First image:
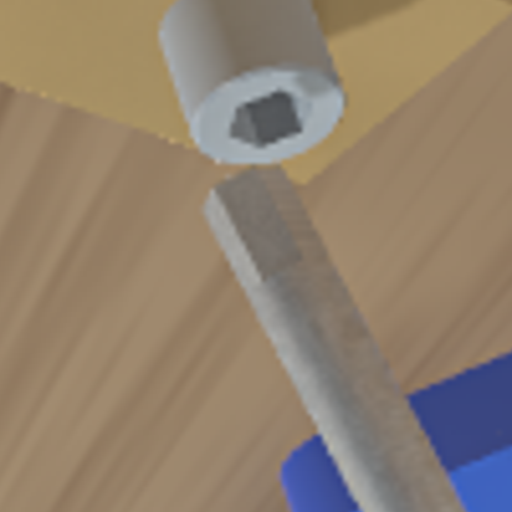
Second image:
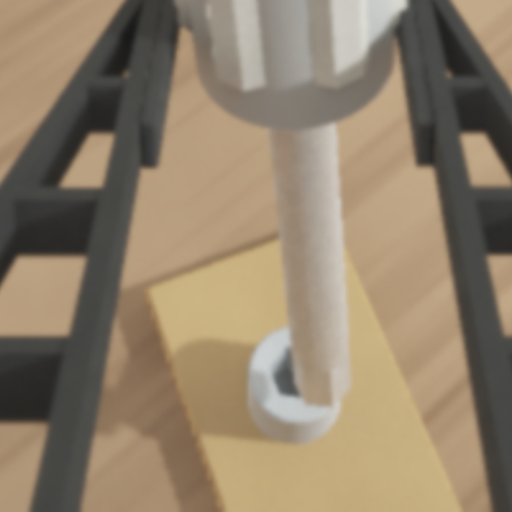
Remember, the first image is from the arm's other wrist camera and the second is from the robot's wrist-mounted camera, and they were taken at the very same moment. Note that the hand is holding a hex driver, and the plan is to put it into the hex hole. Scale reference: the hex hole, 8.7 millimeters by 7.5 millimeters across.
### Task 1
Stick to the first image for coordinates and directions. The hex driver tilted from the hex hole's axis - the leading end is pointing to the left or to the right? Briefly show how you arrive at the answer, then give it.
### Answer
Leading end at (240, 184)
30 mm back along its center line: (394, 474)
If it were straight, that would be at (341, 474)
The difference has a component of 50.1 px to the right
At about 11.39 px/mm, that's 50.1 / 11.39 = 4.4 mm
Its rear end leans asin(4.4 / 30) = 8° that way, so its leading end points to the left
Answer: Left
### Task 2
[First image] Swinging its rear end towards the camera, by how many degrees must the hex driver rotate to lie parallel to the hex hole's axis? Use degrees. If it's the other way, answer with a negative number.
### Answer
12
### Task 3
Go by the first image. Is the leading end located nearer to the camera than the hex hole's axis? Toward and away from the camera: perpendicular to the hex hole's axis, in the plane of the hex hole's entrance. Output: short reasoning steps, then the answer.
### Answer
The first image: leading end at (240, 184), hex hole at (270, 119)
The second image: leading end at (322, 386), hex hole at (296, 372)
Let g be the gap along the axis, d the offset away from the first image's camera, and s the offset to the right in the first image
s ≈ -4.6 mm
In the first image it looks 4.6 mm out along the axis: 0.83 g + 0.56 d + 0.01 s = 4.6
In the second image it looks -1.5 mm out along the axis: 0.33 g + 0.93 d + 0.14 s = -1.5
Solving: g = 8.2 mm, d = -3.8 mm
Answer: Yes
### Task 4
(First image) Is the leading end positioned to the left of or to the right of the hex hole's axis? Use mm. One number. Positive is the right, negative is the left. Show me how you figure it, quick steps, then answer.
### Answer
Leading end at (240, 184), hex hole at (270, 119)
Gap along the axis ≈ 8.0 mm
Pushed straight in, it lands at (215, 112)
Its miss has a component of 50.0 px to the left
Scale that way ≈ 10.85 px/mm
Offset = 50.0 / 10.85 = 4.6 mm
Answer: -4.6
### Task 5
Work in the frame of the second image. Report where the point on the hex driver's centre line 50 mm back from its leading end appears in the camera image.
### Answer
(304, 161)
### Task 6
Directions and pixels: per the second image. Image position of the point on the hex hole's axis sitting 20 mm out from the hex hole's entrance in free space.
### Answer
(301, 323)
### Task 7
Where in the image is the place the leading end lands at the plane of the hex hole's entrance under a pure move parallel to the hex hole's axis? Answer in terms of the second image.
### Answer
(320, 403)
